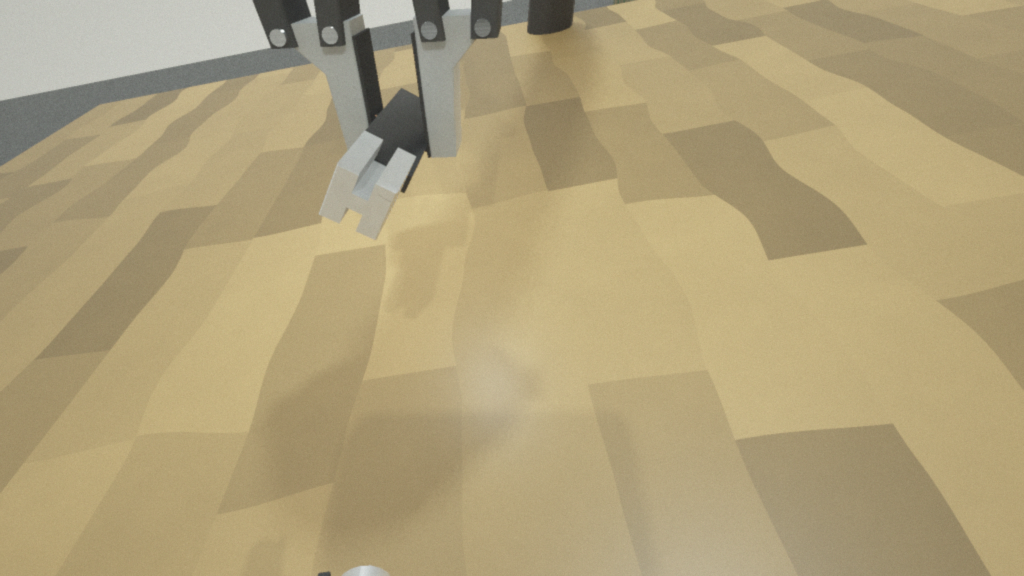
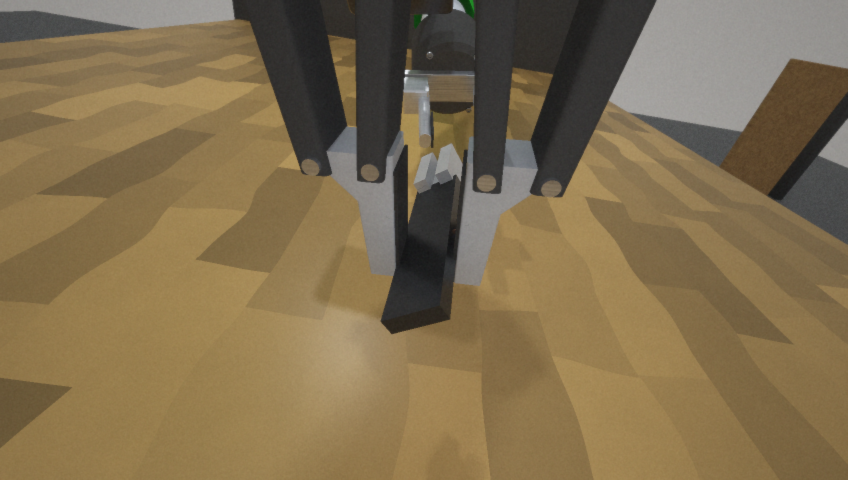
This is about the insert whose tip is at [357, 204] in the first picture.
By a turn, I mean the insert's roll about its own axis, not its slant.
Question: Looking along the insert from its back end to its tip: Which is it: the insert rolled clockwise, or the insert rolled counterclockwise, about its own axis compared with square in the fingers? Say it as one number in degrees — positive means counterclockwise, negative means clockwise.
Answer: 31
